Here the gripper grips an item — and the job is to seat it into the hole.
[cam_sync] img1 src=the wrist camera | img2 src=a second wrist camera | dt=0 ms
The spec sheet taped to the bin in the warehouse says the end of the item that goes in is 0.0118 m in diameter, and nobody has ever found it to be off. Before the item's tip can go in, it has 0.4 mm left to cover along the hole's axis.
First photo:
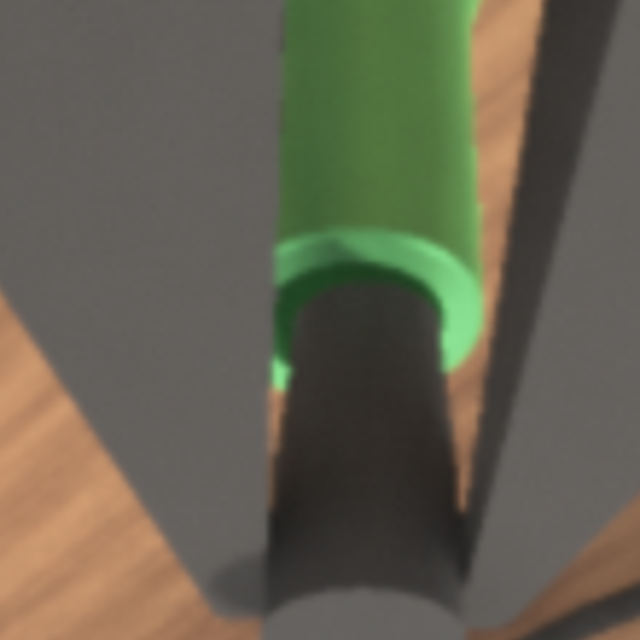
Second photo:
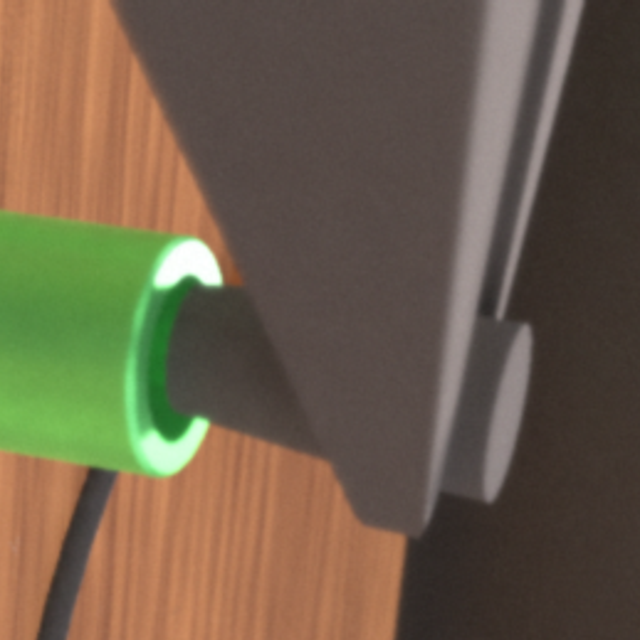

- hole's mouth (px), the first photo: [351, 324]
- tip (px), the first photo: [367, 327]
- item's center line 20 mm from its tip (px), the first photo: [363, 592]
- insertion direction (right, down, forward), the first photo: [0.03, -0.88, 0.47]
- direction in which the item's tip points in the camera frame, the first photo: [0.05, -0.90, 0.43]
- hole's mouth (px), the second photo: [182, 359]
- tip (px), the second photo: [191, 348]
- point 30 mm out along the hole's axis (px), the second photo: [596, 423]
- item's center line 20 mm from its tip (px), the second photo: [460, 404]
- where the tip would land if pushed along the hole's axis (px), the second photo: [186, 347]
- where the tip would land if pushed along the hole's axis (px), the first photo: [367, 322]
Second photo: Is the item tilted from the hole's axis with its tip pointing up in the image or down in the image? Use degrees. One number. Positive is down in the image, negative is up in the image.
-3
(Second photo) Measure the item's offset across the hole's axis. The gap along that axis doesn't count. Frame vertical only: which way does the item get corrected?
Toward the bottom
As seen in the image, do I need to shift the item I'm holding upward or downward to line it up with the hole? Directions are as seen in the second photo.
downward
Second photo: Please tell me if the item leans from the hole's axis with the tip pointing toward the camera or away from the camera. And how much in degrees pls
toward, 1 degree
